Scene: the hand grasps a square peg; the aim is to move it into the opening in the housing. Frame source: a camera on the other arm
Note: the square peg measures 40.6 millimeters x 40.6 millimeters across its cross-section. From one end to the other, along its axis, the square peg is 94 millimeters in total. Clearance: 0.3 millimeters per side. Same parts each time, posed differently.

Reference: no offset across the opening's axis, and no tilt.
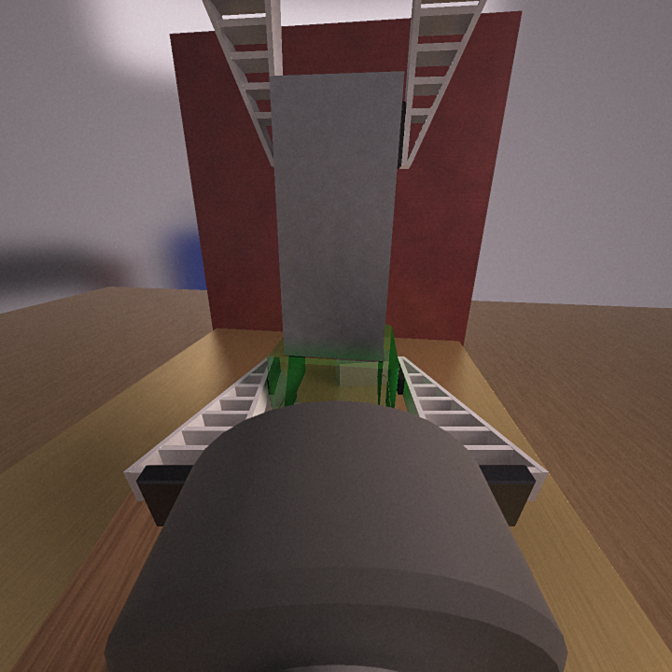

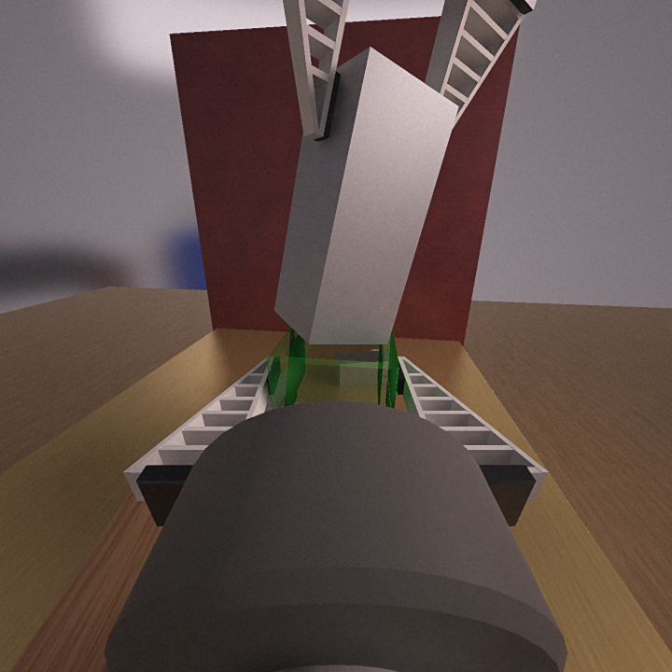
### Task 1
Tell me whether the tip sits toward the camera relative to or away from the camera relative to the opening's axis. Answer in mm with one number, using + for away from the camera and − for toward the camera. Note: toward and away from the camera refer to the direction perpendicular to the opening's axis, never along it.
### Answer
2.9
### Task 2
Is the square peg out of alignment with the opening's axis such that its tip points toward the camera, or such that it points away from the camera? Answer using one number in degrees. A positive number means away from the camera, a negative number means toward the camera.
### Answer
-2
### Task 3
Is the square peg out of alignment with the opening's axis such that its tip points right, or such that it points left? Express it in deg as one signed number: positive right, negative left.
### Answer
-12
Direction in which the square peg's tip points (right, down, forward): [-0.22, 0.92, 0.32]

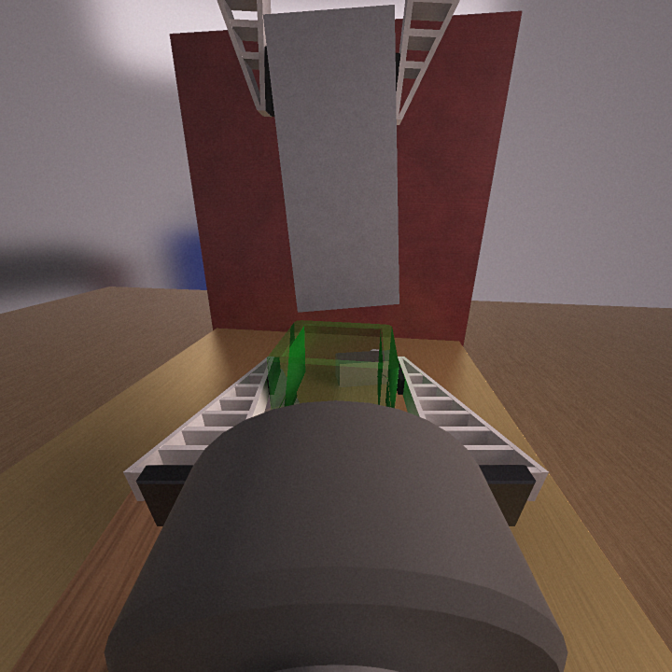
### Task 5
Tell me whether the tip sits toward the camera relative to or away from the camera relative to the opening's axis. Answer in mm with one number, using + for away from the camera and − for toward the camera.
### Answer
3.8
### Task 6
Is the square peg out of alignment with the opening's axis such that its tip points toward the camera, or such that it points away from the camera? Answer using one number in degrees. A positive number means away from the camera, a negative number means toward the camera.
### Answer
-4
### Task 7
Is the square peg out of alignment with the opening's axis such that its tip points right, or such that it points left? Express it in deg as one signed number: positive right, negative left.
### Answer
5
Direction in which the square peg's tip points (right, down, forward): [0.08, 0.95, 0.29]
